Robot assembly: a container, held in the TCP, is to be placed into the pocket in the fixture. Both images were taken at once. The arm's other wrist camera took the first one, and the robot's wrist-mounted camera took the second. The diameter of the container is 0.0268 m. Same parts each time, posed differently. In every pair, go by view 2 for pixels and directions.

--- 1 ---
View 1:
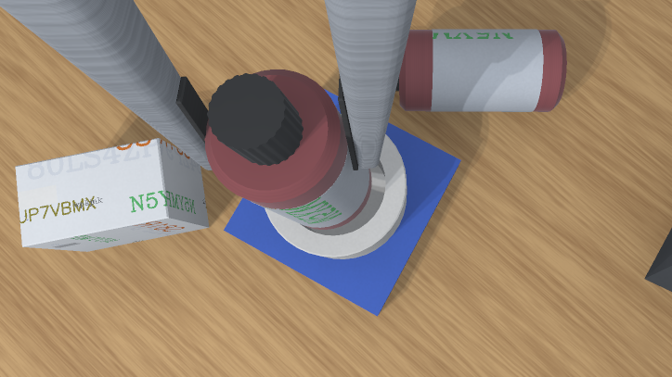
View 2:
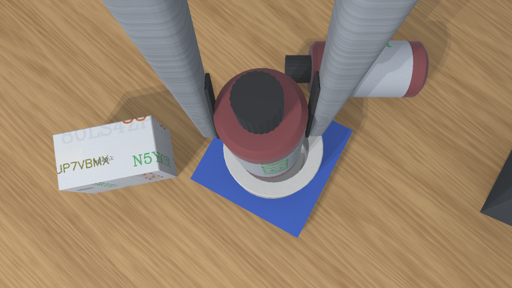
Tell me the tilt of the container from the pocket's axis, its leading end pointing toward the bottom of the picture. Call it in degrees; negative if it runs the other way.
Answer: +1
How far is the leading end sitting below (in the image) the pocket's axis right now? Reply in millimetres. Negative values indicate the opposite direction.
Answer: +0.2
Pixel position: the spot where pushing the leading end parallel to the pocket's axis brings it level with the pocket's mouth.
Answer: (268, 147)
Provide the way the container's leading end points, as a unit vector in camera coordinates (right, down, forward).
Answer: [0.08, 0.17, 0.98]

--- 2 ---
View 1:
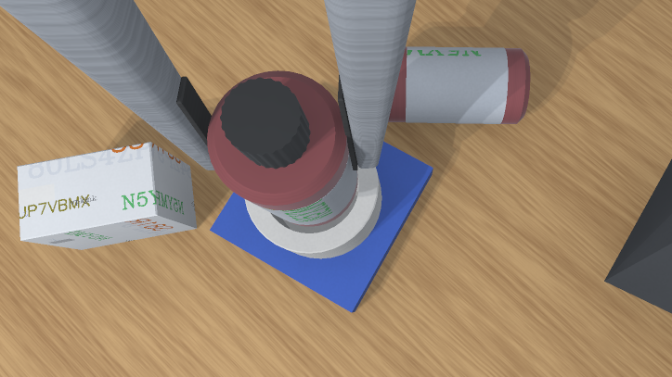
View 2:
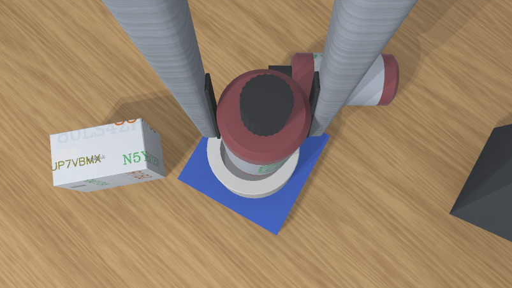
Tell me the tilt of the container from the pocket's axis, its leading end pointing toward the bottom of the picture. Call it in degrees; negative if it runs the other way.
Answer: -3
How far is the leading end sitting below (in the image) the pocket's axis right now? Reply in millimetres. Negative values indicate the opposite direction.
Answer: +1.3
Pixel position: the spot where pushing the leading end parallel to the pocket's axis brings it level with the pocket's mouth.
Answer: (258, 150)
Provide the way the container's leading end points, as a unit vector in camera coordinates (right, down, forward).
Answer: [-0.02, 0.15, 0.99]

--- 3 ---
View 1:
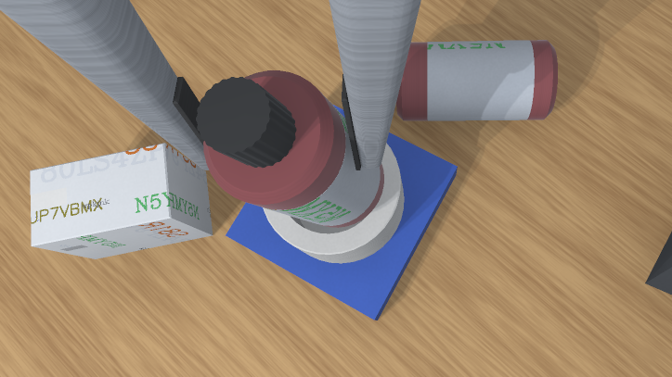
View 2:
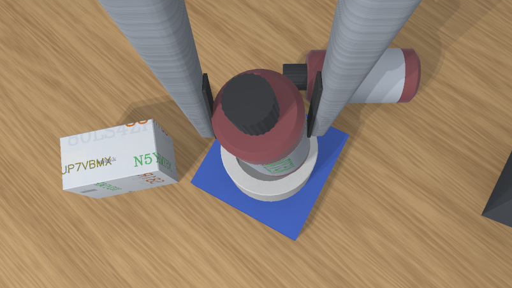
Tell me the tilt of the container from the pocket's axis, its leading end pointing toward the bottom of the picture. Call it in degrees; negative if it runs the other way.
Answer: -5
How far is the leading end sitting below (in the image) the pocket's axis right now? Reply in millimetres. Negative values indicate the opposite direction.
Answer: +0.8
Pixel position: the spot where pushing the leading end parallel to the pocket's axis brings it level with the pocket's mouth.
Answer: (277, 148)
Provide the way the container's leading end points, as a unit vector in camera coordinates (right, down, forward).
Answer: [0.18, 0.15, 0.97]

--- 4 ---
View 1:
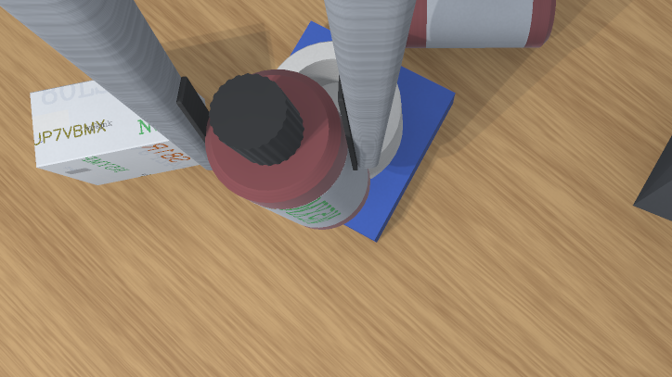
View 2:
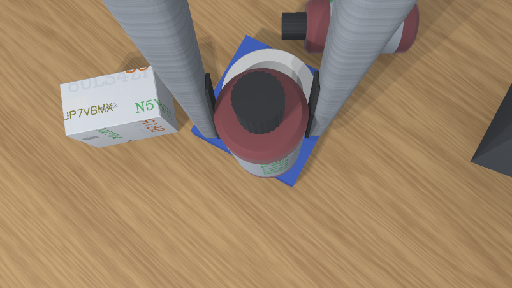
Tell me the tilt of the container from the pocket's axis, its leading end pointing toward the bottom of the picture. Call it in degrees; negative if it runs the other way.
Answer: +1
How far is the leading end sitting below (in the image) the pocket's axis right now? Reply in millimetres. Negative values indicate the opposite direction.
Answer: +24.6
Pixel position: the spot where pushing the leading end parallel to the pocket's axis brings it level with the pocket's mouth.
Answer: (267, 148)
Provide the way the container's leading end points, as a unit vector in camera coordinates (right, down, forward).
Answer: [0.07, 0.17, 0.98]
